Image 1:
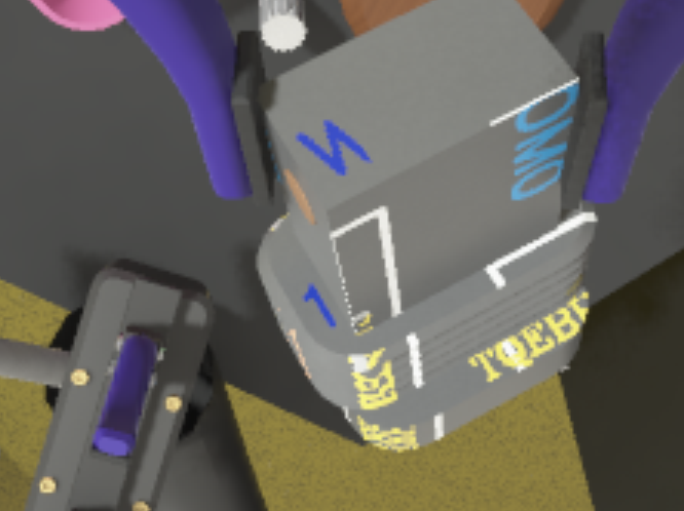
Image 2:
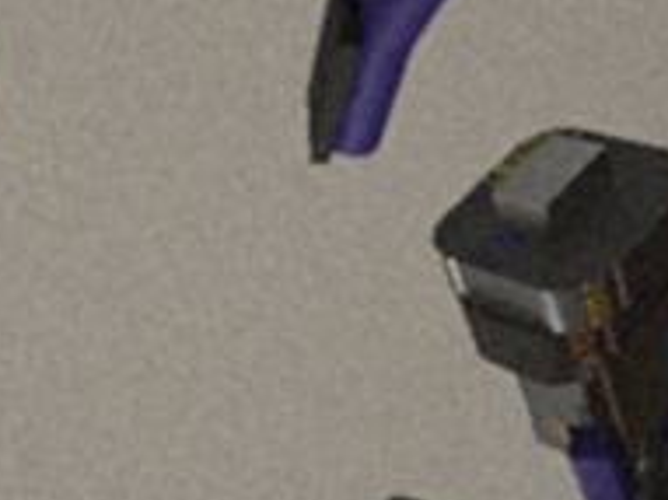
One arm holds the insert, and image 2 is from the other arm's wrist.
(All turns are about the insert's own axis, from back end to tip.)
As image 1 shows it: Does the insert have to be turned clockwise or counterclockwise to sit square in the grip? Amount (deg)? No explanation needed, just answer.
clockwise, 30°

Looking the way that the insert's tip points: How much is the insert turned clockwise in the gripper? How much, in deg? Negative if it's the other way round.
-30

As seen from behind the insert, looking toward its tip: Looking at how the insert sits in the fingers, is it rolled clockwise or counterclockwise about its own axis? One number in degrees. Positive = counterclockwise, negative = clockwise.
+30

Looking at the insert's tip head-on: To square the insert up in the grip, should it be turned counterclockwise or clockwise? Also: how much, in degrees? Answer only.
counterclockwise, 30°
